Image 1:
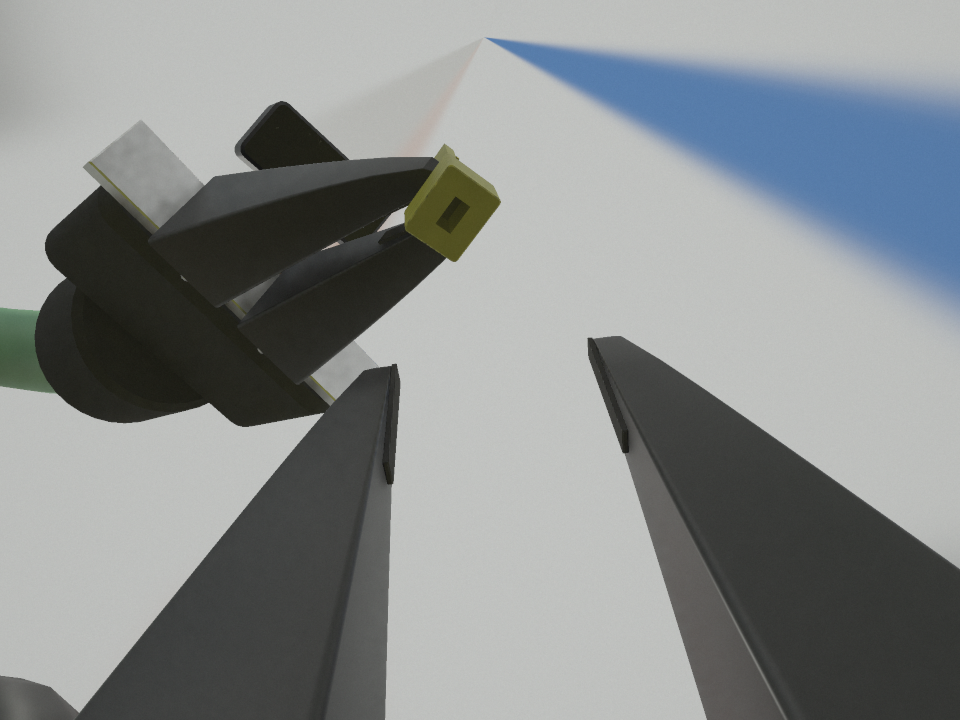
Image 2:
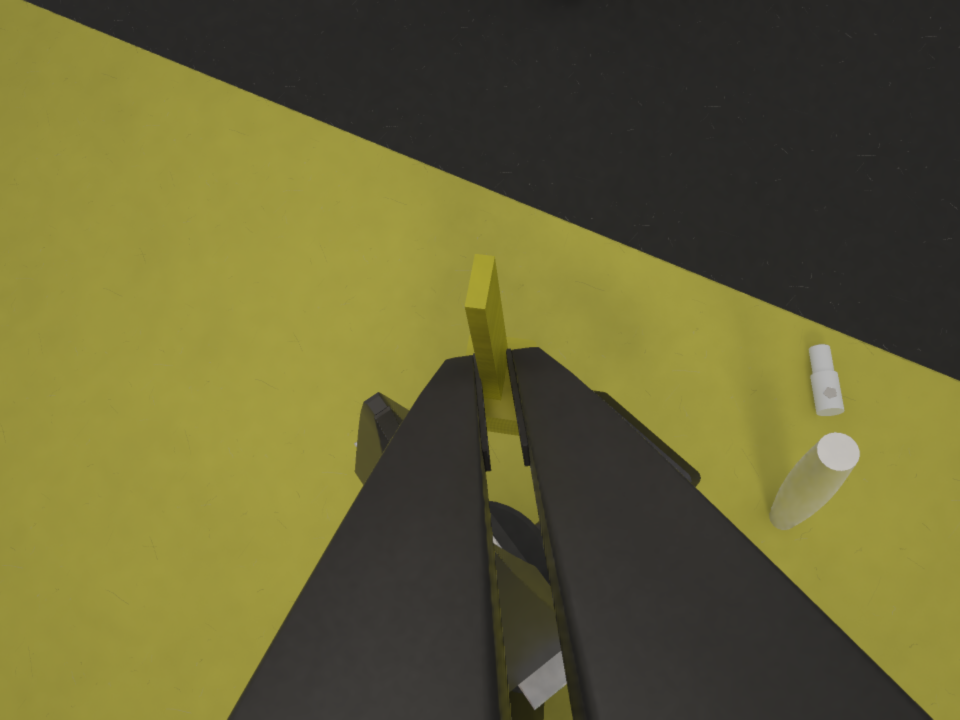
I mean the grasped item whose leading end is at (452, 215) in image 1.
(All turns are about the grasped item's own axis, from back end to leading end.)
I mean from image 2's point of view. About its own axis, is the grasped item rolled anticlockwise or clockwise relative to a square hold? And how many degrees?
Clockwise, 17°

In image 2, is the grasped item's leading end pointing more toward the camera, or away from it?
Away

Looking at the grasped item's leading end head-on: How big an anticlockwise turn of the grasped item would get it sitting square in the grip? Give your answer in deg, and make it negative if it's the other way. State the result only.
-17
